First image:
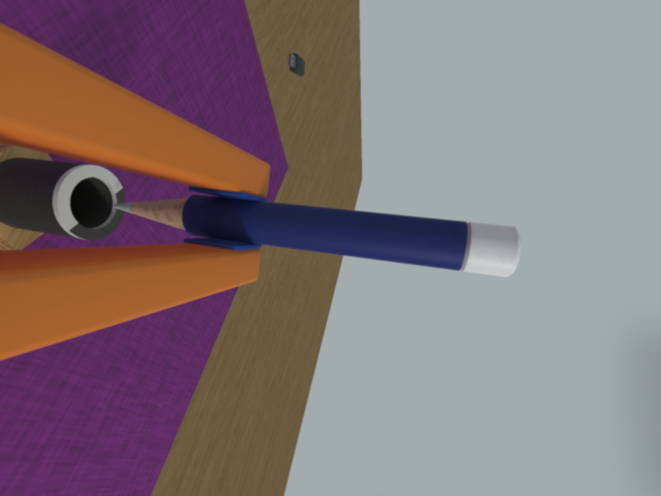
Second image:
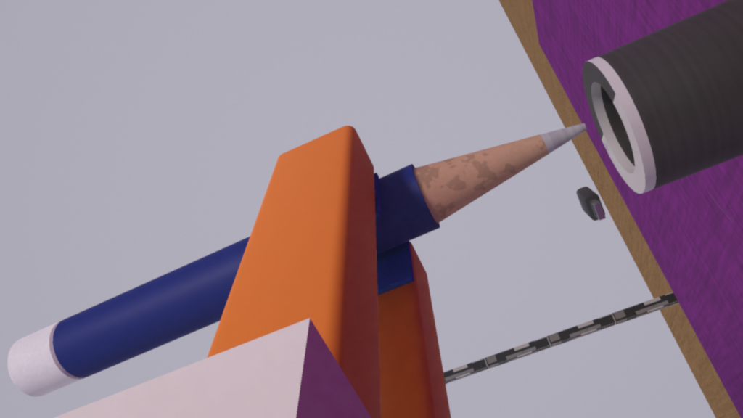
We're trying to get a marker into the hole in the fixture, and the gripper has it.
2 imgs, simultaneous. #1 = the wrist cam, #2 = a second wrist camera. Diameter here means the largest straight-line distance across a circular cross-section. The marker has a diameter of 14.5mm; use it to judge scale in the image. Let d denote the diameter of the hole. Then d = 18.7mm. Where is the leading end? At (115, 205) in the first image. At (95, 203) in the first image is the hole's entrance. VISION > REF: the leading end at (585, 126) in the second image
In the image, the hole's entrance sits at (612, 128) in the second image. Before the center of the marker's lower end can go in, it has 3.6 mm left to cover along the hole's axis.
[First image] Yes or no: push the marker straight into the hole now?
No. Shift the marker 5.1 mm nearer to the camera. Then slide it straight in.
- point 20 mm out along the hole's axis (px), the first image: (142, 209)
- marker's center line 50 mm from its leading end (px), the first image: (235, 219)
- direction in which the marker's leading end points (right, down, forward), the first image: [-0.97, -0.13, 0.22]
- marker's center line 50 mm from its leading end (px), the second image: (358, 225)
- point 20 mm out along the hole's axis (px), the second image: (511, 168)
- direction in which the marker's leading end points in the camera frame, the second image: [0.90, -0.40, -0.18]
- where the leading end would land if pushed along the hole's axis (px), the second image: (602, 119)
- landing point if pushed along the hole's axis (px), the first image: (107, 204)
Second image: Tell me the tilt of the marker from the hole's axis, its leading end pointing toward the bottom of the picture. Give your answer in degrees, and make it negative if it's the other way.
-1
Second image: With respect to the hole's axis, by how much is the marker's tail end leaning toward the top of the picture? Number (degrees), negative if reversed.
-1
